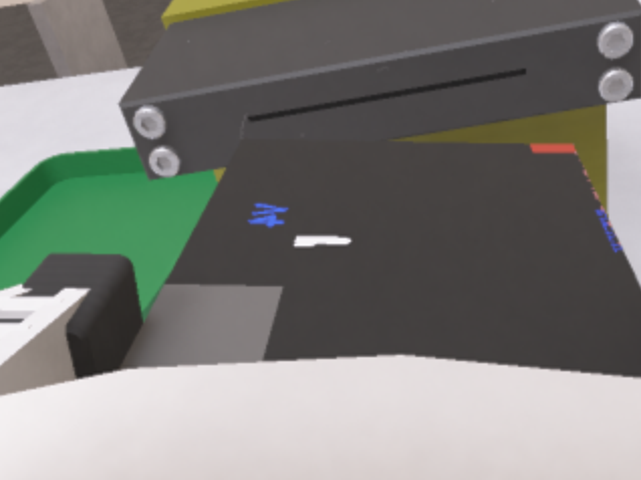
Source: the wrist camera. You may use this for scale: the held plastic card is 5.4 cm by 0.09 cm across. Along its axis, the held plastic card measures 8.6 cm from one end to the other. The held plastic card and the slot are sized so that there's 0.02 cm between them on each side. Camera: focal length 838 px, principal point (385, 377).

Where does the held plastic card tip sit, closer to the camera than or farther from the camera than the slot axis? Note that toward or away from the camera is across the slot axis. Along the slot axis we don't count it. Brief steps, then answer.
Tip at (406, 143), slot at (384, 96)
Gap along the axis ≈ 28.7 mm
Pushed straight in, it lands at (406, 78)
Its miss has a component of 18.2 px closer to the camera
Scale that way ≈ 5.16 px/mm
Offset = 18.2 / 5.16 = 3.5 mm
Answer: Closer

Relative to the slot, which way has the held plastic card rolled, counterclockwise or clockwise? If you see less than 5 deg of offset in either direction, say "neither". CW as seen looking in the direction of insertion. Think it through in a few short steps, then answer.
Across its tip, its midline runs from (250, 141) to (563, 146)
Matched to the slot, that would run from (255, 169) to (564, 117)
So it's rolled about 11° clockwise
Answer: Clockwise

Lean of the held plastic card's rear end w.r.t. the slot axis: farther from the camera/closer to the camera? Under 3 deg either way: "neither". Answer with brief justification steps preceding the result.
If it were straight, the held plastic card would be seen about 25° from end-on
It's seen about 18° from end-on
Its rear end leans 25 - 18 = 7° closer to the camera, so its tip points farther from the camera
Answer: Closer

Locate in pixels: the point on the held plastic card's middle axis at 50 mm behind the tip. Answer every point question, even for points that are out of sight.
(403, 286)

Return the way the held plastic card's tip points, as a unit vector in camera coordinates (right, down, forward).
[0.03, -0.56, 0.83]

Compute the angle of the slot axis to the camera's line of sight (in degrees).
22 deg

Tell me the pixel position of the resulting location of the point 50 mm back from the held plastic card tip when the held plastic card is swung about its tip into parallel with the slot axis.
(408, 327)

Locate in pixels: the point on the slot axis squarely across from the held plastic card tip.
(381, 163)
